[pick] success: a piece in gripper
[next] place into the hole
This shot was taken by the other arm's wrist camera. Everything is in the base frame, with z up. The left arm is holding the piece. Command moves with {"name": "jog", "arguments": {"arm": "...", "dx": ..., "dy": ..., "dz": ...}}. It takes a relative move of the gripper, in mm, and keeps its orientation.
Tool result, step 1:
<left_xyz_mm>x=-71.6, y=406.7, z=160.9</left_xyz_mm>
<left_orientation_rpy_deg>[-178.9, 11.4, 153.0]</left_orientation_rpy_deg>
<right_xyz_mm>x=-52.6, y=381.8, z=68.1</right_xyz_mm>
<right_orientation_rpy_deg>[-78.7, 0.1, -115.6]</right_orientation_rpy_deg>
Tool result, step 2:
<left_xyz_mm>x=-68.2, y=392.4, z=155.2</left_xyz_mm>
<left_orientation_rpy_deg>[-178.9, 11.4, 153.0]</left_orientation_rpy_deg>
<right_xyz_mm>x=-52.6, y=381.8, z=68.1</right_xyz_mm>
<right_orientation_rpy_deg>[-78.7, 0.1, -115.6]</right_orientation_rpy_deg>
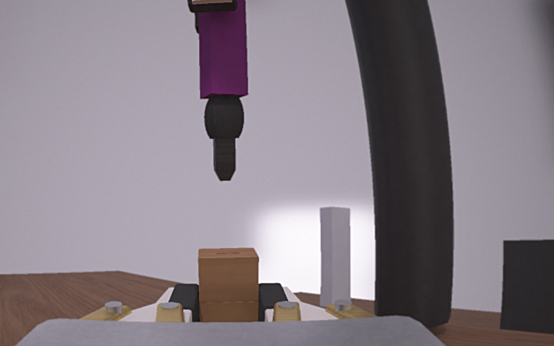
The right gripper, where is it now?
x=-52.6, y=381.8, z=68.1

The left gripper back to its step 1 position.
{"name": "jog", "arguments": {"arm": "left", "dx": -3.4, "dy": 14.3, "dz": 5.7}}
